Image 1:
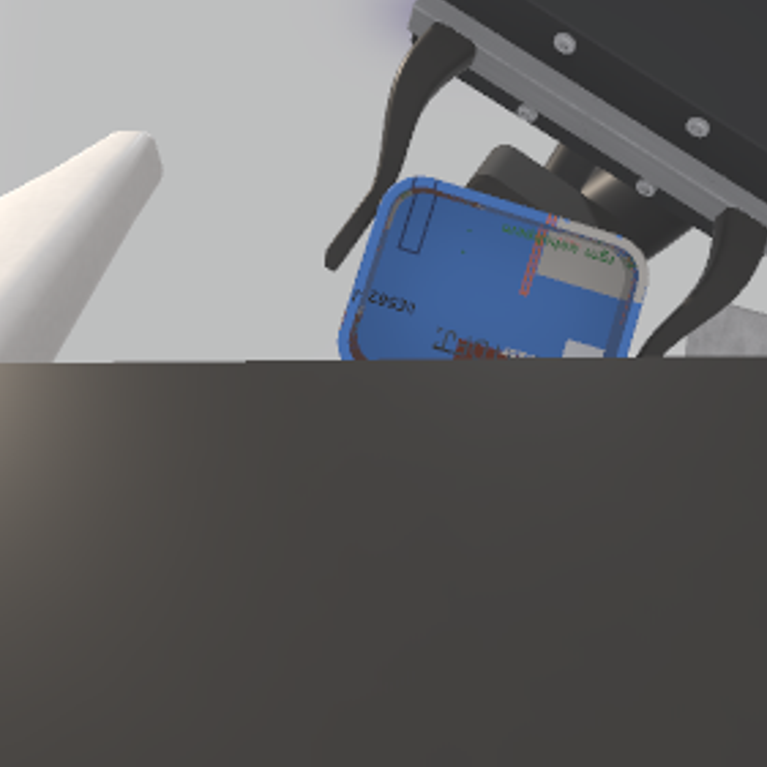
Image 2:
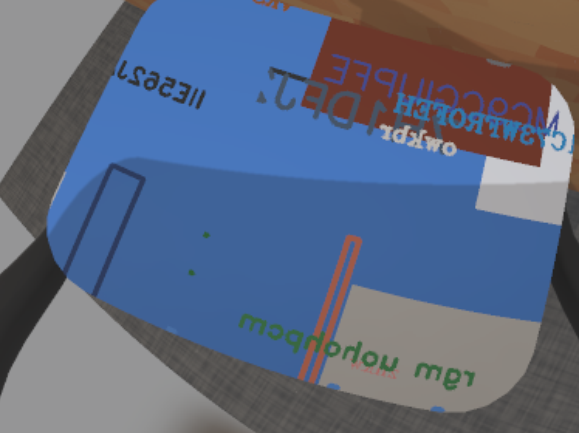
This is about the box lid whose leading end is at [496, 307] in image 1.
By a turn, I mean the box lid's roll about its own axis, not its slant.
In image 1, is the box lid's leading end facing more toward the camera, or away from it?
toward
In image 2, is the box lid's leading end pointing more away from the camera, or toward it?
away
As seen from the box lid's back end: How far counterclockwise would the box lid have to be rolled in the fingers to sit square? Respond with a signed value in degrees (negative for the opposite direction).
+15.0
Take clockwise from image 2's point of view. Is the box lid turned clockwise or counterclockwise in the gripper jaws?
clockwise
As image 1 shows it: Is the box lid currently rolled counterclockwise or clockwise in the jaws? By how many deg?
15.0° counterclockwise
